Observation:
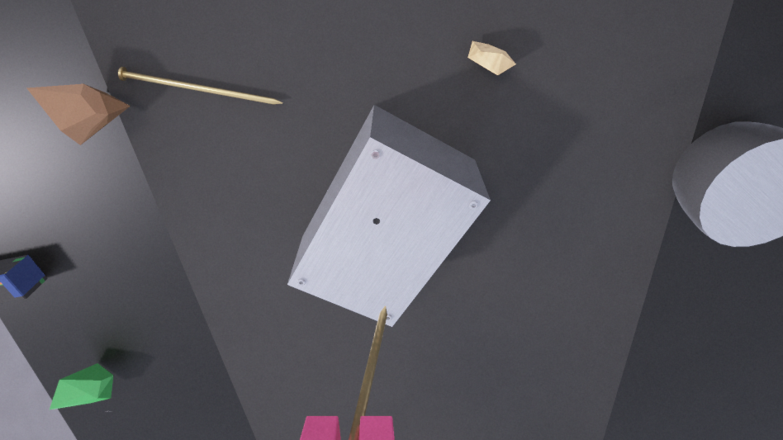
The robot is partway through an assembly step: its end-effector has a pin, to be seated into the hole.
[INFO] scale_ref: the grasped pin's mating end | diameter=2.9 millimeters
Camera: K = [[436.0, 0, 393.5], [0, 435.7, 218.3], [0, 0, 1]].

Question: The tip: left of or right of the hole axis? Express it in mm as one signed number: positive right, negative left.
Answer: 5.1
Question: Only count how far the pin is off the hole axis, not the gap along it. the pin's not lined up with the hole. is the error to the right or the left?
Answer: to the right
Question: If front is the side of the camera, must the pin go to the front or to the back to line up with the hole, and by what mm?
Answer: To the front, 4.5 mm.
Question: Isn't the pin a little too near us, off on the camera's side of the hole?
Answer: No
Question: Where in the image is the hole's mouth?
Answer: (376, 221)
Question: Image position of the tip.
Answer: (385, 306)
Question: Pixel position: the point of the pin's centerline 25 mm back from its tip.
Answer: (372, 360)
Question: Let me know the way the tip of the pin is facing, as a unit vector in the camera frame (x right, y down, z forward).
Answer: [0.14, -0.52, 0.84]
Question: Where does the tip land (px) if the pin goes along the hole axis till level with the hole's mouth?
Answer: (387, 229)
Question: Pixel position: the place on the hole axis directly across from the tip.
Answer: (371, 296)
